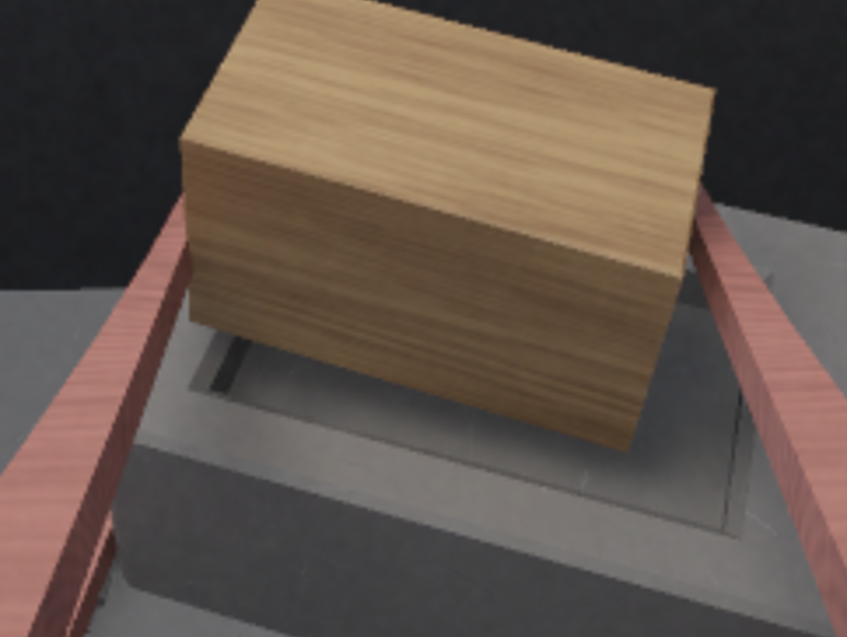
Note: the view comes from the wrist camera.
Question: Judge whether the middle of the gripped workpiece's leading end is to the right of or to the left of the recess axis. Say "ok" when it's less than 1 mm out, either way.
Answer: left

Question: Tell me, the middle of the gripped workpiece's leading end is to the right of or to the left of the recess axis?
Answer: left

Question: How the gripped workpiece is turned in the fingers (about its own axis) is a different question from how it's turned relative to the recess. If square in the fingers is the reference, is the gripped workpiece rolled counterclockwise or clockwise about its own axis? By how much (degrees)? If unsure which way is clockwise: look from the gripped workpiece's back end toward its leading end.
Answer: clockwise, 16°

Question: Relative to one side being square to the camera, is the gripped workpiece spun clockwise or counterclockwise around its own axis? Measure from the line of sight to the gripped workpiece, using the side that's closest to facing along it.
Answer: clockwise

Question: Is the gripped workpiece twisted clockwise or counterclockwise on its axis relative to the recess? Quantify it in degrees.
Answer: counterclockwise, 1°

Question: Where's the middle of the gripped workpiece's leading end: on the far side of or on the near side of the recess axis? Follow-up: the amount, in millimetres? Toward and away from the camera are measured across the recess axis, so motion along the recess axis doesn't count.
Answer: far side, 1.9 mm

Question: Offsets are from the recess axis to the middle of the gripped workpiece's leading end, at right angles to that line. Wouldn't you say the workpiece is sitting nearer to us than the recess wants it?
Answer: No

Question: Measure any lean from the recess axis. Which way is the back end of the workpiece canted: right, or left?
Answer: It's canted right.

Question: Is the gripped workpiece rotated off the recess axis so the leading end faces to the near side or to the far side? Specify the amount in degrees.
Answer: far side, 4°
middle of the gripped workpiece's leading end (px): (434, 294)
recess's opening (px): (494, 326)
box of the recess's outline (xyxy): [207, 172, 758, 520]
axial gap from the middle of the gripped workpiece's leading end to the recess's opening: 2.7 mm
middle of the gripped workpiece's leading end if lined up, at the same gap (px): (495, 311)
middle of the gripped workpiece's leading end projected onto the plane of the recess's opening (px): (433, 309)
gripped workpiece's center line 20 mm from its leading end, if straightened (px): (437, 173)
